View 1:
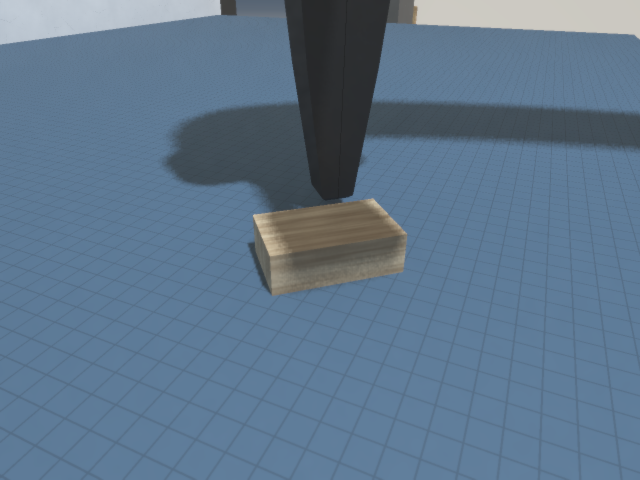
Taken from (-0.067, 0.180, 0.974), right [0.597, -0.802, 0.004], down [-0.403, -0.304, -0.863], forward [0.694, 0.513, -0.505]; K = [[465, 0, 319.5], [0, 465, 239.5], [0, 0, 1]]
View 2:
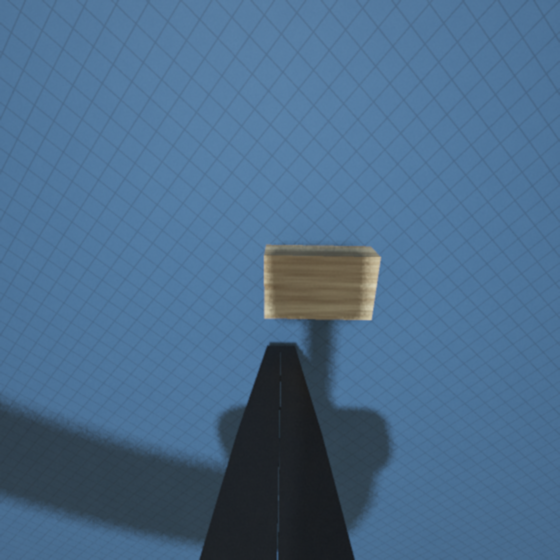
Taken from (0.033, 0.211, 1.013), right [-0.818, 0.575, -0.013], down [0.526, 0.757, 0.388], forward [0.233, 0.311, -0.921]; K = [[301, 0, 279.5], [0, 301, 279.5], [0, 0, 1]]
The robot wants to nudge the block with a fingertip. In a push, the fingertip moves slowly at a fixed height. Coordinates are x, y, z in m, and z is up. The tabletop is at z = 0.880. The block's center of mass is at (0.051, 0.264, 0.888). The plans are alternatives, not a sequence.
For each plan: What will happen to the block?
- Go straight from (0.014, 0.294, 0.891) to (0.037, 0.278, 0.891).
It slides along with almost no turn.
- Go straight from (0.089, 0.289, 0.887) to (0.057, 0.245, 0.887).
It slides, and turns clockwise by about 55° (seen from above).
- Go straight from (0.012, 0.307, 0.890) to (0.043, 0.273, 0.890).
It slides along with almost no turn.
